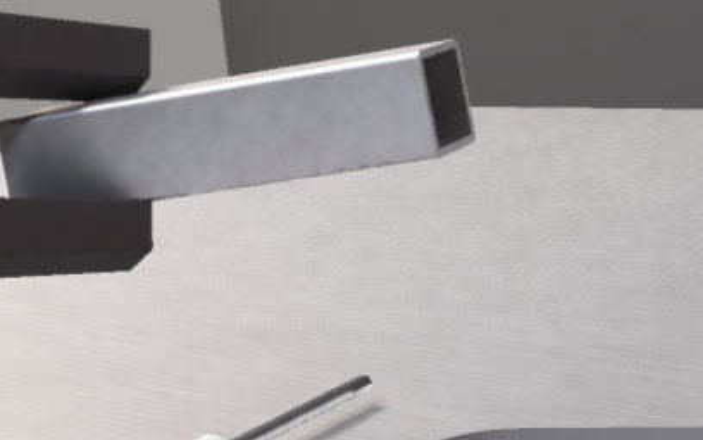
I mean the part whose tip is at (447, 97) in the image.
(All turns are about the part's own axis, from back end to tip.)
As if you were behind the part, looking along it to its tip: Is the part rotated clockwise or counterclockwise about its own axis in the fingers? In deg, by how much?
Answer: 22° clockwise
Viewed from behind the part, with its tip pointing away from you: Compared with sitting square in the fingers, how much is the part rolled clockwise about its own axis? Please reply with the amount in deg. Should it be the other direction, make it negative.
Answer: 22
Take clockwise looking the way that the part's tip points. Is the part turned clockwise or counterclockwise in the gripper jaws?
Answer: clockwise
